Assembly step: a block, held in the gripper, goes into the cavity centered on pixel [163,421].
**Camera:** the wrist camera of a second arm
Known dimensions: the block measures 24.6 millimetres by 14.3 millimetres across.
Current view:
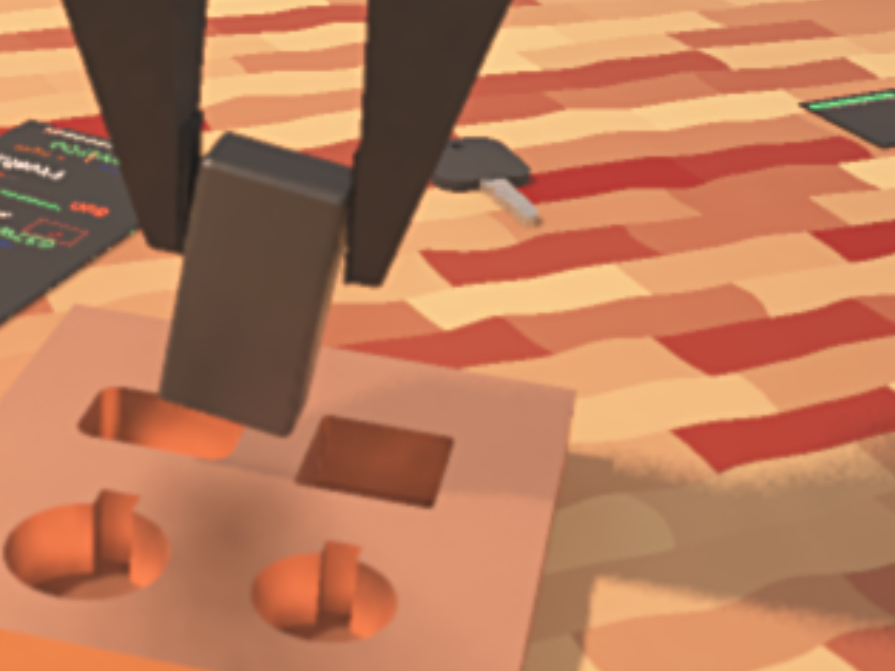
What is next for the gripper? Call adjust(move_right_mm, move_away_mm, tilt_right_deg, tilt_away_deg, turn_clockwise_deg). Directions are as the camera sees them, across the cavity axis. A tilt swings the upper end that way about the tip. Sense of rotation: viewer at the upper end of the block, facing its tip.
adjust(-12.0, 8.9, -8, 3, -1)
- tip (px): [232, 401]
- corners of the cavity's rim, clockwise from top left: [104, 383], [254, 410], [227, 462], [70, 433]
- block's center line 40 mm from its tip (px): [275, 200]
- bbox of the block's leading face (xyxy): [158, 364, 304, 439]
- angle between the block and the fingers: 8°
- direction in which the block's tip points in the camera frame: [-0.20, 0.83, 0.52]
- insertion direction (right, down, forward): [-0.07, 0.87, 0.49]
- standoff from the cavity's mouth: 10.2 mm
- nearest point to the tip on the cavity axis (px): [165, 372]
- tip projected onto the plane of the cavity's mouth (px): [229, 450]
